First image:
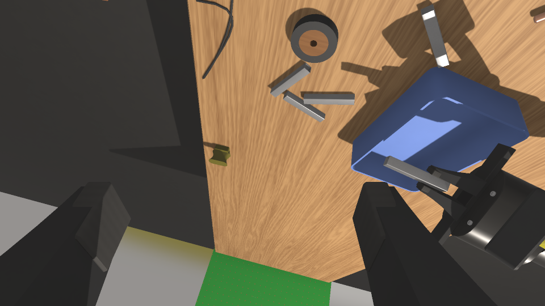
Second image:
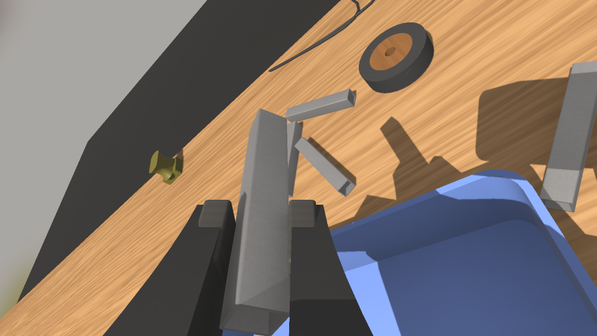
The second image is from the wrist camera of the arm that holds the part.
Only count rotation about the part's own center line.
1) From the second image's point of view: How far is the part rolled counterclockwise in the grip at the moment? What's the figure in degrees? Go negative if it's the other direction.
-25
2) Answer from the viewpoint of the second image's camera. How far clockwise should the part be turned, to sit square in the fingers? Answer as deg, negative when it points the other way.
-25
